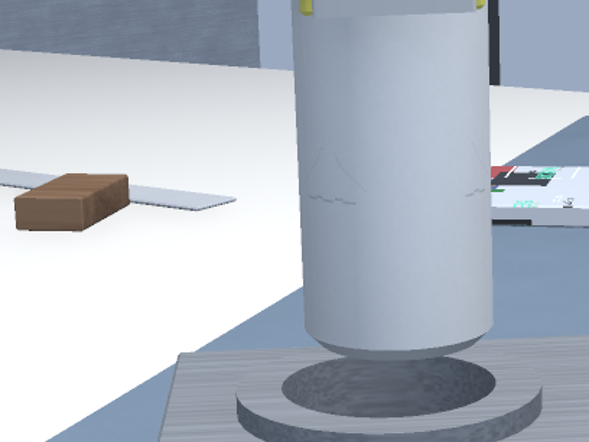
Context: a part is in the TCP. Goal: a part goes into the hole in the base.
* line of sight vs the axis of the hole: 73°
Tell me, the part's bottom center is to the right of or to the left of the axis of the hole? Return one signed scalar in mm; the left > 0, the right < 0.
-2
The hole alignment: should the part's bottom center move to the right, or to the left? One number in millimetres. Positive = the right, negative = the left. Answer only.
-2
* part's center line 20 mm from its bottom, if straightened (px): (395, 196)
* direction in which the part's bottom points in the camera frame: [0.03, 0.97, 0.22]
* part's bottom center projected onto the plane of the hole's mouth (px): (400, 383)
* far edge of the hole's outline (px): (388, 353)
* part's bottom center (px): (399, 337)
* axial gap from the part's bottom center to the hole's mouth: 7 mm
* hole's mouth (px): (388, 383)
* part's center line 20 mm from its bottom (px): (395, 196)
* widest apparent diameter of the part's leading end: 158 px
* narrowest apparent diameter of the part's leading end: 44 px
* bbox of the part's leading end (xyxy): [320, 316, 479, 360]
